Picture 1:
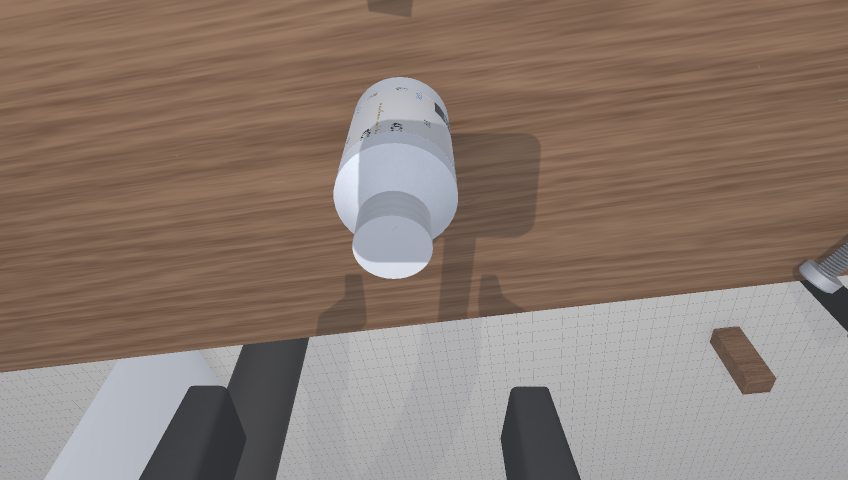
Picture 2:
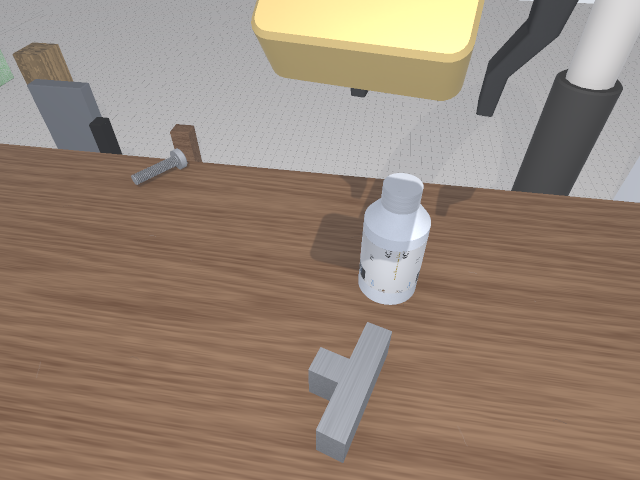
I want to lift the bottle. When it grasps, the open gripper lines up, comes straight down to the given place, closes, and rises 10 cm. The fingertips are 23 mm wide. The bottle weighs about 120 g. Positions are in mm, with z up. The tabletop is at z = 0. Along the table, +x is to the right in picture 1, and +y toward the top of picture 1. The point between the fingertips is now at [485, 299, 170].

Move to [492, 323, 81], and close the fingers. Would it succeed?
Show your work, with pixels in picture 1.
Open fingertips: [315, 153] and [494, 155]
Their height above the table: 81 mm
Way in: clear.
The fingers overlap it by 24 mm from their tips.
They meet a corner or a slope.
That's too steep for friction to hold.
Answer: No
